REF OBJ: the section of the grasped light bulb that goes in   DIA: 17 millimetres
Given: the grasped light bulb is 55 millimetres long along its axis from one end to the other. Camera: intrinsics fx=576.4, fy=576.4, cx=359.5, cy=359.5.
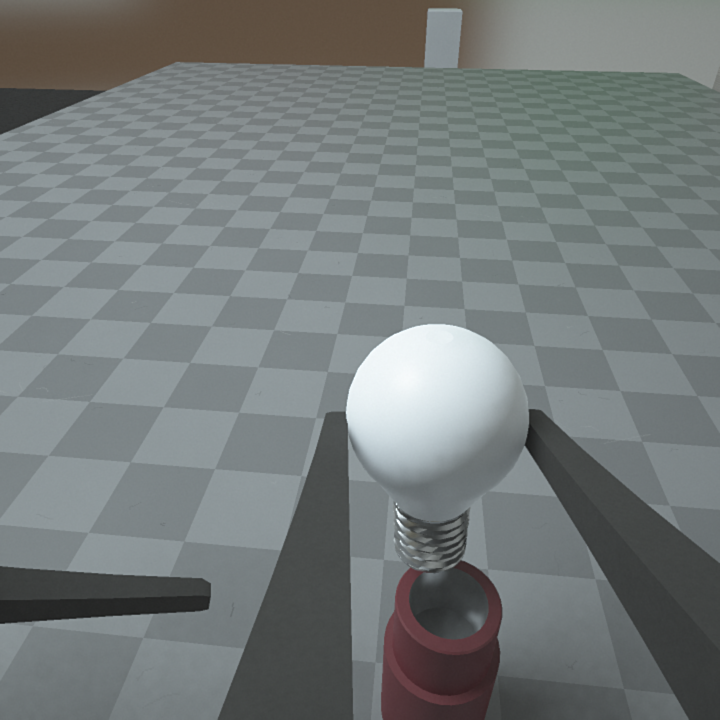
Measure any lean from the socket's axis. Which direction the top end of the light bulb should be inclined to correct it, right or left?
It should be inclined to the right.
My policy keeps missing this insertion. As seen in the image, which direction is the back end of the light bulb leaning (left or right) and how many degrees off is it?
Left, 3 degrees
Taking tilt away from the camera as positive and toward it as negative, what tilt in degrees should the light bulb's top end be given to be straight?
-2°
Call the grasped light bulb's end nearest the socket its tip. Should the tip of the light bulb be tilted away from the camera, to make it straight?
Yes
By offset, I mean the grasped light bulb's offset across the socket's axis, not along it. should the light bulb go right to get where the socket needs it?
yes
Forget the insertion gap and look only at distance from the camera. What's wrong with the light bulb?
Too far from the camera.
